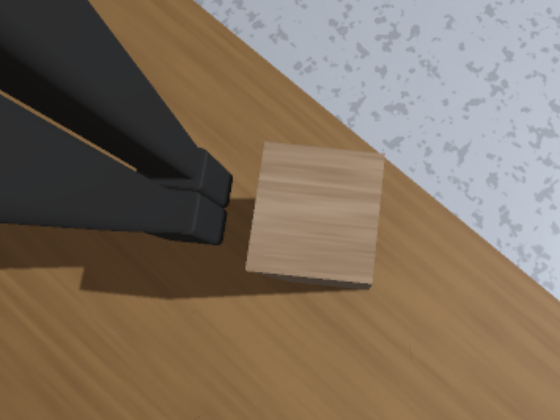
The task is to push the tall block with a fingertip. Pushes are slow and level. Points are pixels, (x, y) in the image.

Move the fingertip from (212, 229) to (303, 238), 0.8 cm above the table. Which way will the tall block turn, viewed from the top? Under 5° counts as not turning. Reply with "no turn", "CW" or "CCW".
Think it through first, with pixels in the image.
In the image, it goes mostly right.
The center of mass is at (327, 230). Projected to the push's height, it's at (333, 241).
The push's line passes through the center of mass.
Pushing right, through the center of mass, slides it with almost no turn.
Answer: no turn
